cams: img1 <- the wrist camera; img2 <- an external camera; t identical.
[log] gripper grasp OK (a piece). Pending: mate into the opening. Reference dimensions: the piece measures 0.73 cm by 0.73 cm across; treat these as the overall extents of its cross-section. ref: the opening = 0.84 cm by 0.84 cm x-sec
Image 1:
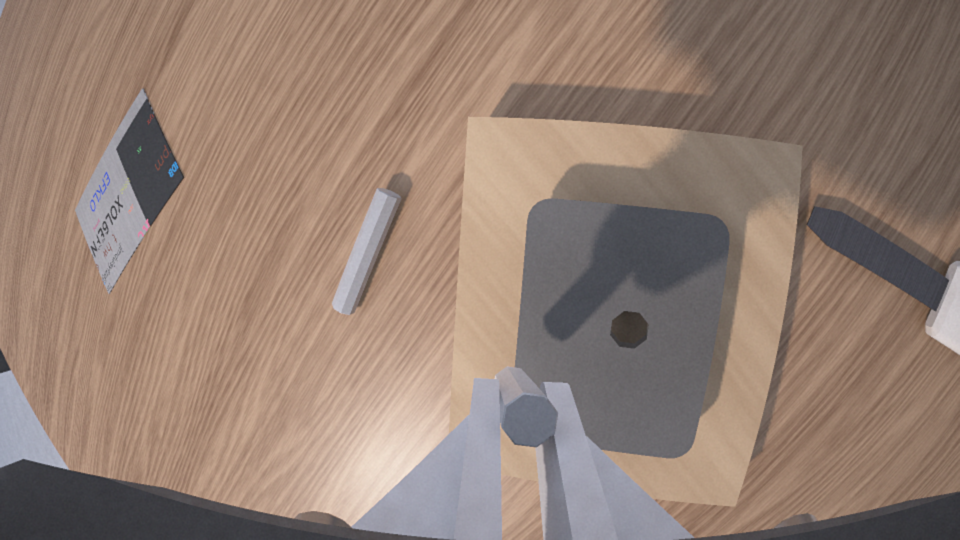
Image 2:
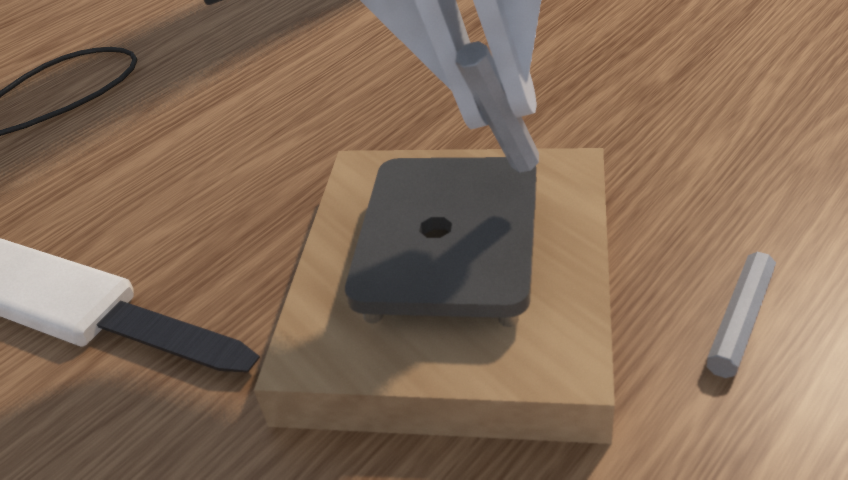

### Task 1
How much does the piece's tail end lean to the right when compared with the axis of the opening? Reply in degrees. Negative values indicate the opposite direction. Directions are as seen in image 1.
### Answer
11.3
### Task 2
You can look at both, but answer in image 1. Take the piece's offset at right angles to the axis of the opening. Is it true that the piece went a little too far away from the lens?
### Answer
Yes
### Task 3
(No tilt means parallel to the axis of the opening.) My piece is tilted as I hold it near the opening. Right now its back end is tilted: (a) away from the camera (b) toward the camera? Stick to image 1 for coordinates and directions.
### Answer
b
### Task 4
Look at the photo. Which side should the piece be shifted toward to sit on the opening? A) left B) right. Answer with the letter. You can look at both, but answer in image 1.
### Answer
B
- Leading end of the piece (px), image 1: (511, 384)
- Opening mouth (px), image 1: (629, 329)
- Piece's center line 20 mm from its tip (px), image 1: (518, 398)
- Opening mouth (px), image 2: (435, 227)
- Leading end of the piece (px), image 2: (525, 160)
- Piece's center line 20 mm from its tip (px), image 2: (500, 111)
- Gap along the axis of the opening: 12.6 mm
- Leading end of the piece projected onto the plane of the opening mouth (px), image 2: (526, 198)
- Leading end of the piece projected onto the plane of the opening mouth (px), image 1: (523, 365)
